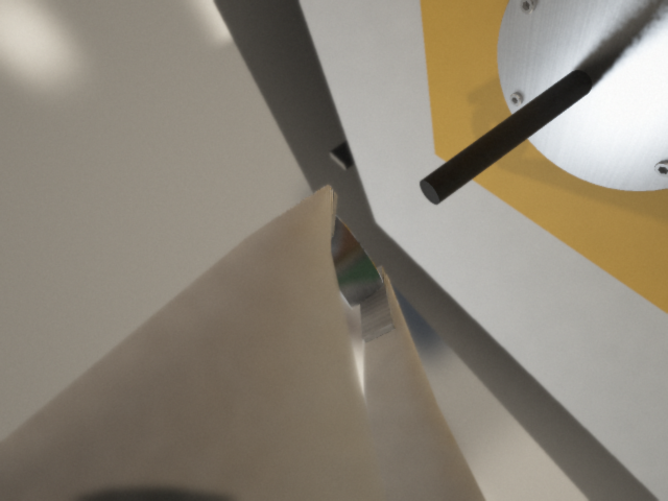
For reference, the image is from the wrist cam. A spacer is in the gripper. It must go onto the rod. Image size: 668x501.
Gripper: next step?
It's lined up and straight, so push it straight on.
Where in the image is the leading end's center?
[355, 248]
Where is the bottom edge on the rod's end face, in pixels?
[438, 204]
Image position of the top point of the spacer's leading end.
[327, 210]
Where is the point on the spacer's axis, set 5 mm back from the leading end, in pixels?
[342, 257]
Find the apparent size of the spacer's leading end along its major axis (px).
94
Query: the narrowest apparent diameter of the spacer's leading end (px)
13
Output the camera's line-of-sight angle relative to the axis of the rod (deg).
68
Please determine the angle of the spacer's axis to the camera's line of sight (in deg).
82
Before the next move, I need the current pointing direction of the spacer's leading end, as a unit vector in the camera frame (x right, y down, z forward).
[0.81, -0.58, 0.10]
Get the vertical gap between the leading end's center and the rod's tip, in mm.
30
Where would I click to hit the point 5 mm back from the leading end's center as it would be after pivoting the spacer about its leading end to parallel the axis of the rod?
[342, 257]
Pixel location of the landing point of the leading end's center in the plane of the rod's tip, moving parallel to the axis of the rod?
[428, 194]
